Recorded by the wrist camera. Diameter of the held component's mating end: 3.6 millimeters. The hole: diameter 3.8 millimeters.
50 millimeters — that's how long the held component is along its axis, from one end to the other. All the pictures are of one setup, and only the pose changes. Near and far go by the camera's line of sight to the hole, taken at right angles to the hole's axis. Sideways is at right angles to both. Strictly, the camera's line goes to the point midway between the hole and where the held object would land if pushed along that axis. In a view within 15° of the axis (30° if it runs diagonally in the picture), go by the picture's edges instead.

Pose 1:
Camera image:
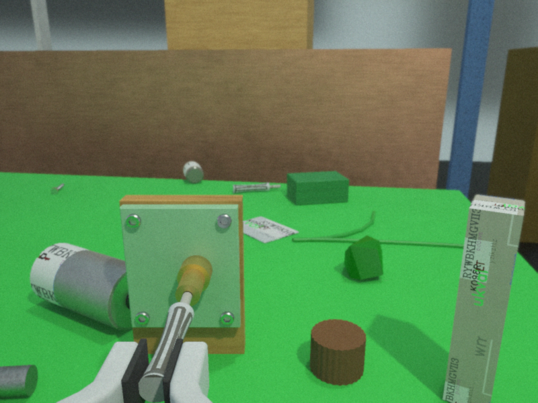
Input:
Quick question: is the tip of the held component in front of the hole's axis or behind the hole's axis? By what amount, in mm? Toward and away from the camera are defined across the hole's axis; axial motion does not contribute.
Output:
0.0 mm

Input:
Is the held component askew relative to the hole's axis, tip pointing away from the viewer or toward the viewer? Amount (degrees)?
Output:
0 degrees

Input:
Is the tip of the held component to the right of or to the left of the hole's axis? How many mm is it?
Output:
0.0 mm
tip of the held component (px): [187, 296]
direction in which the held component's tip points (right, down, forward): [0.00, -0.29, 0.96]

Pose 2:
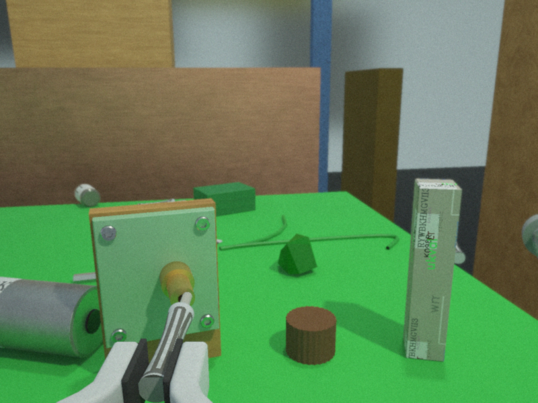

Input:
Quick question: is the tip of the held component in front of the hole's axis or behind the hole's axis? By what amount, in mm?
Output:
0.8 mm in front

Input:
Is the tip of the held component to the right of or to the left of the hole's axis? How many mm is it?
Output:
2.0 mm right
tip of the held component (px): [187, 296]
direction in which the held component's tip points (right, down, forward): [0.00, -0.29, 0.96]

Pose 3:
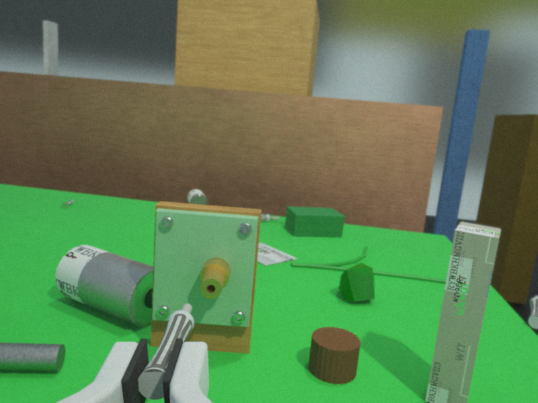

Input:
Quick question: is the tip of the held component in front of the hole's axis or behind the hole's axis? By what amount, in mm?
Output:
0.5 mm in front

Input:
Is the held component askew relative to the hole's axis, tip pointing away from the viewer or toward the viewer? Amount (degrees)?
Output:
1 degree away

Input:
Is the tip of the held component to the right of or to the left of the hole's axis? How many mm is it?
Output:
6.5 mm left
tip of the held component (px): [187, 307]
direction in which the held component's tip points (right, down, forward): [0.00, -0.17, 0.99]

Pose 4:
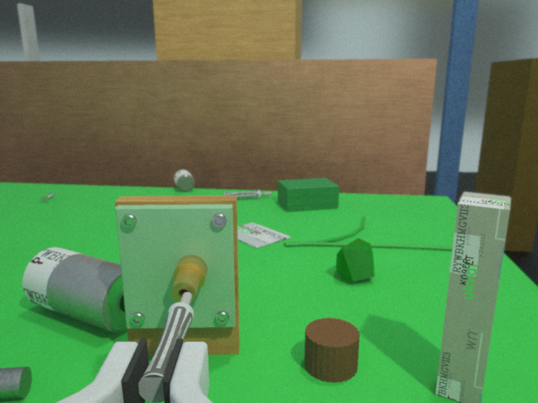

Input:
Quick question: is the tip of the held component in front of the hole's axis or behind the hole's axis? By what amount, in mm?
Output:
0.6 mm in front

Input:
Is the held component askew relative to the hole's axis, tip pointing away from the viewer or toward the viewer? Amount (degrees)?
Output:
2 degrees toward

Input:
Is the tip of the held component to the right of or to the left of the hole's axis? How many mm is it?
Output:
1.7 mm right
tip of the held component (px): [187, 296]
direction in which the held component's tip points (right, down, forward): [0.00, -0.29, 0.96]

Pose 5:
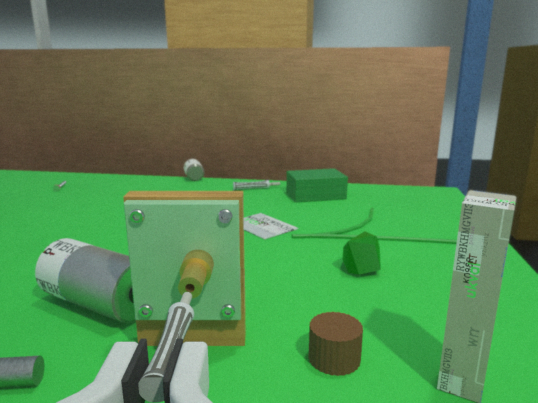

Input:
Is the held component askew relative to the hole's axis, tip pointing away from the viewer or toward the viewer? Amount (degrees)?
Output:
0 degrees

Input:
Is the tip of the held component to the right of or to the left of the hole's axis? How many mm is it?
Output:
0.1 mm right
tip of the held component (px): [187, 296]
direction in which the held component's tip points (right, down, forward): [0.00, -0.29, 0.96]

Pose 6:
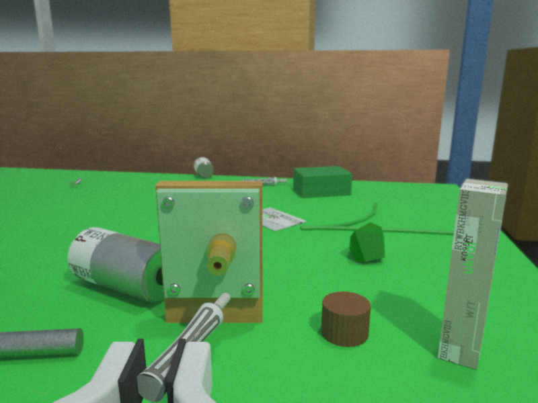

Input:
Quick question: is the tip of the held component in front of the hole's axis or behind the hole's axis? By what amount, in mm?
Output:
3.1 mm in front

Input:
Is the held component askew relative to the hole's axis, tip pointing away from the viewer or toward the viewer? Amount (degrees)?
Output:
6 degrees toward

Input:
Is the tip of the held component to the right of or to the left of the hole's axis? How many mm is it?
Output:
6.1 mm right
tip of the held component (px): [226, 296]
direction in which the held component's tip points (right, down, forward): [0.33, -0.30, 0.90]

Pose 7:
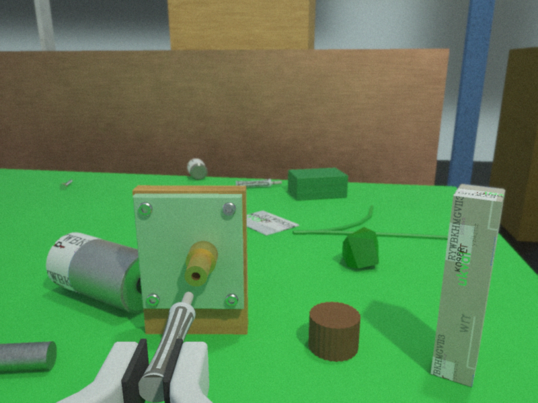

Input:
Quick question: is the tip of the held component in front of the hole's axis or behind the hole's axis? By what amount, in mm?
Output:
0.0 mm

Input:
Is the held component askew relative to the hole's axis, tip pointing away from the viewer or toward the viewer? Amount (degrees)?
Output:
0 degrees

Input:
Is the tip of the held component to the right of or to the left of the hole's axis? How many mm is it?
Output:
0.0 mm
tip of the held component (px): [188, 295]
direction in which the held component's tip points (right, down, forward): [0.01, -0.29, 0.96]

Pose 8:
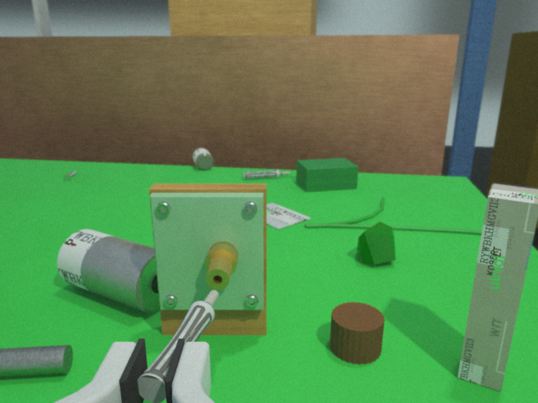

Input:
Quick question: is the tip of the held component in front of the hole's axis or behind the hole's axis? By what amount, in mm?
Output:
0.0 mm

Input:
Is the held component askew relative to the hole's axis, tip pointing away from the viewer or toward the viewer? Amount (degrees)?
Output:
3 degrees toward

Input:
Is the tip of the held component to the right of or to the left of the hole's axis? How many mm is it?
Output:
0.0 mm
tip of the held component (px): [214, 294]
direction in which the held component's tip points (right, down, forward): [0.22, -0.32, 0.92]
